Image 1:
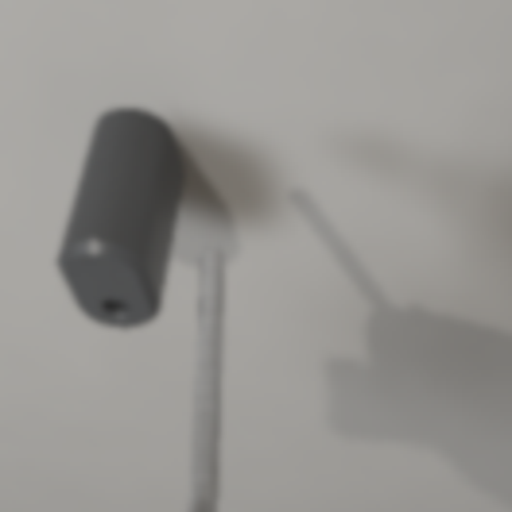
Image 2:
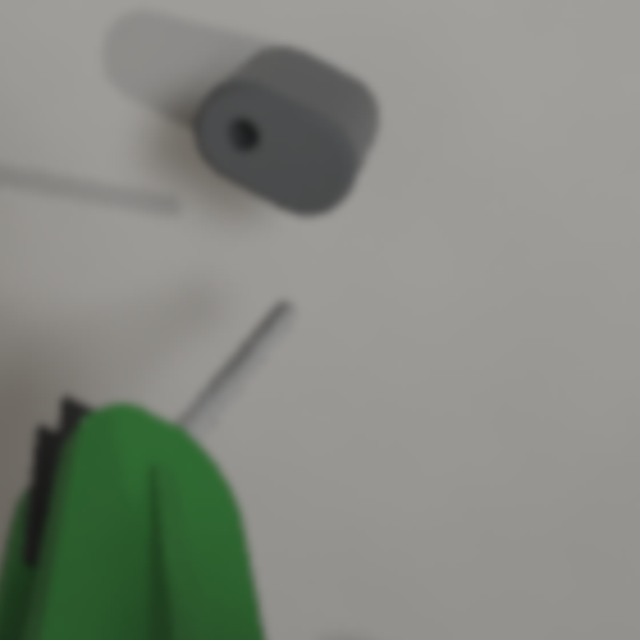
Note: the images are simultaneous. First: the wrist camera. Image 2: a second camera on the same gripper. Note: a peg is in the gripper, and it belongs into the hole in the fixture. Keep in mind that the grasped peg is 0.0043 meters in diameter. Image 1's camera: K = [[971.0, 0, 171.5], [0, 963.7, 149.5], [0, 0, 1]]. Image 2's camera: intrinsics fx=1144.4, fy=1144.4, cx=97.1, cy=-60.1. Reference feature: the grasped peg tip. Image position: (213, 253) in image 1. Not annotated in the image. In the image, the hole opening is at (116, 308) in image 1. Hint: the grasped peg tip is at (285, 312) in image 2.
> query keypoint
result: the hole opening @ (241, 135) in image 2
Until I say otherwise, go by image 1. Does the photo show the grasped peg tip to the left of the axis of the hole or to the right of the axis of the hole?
right
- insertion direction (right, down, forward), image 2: [0.34, -0.08, 0.94]
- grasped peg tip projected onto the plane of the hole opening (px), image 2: (286, 310)
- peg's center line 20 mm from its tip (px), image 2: (243, 364)
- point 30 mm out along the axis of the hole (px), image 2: (193, 188)
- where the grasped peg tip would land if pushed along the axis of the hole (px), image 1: (213, 249)
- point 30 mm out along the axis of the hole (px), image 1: (83, 455)
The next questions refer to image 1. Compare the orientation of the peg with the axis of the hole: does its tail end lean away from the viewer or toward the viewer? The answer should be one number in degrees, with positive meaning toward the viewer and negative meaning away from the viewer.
-5
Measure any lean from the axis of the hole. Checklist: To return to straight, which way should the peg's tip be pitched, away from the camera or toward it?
The tip should be pitched 5° away from the camera.
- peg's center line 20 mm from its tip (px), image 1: (209, 361)
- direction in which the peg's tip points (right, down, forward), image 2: [0.45, -0.09, 0.89]
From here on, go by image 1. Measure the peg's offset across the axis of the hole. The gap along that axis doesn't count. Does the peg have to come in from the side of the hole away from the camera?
No
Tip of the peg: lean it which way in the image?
Right
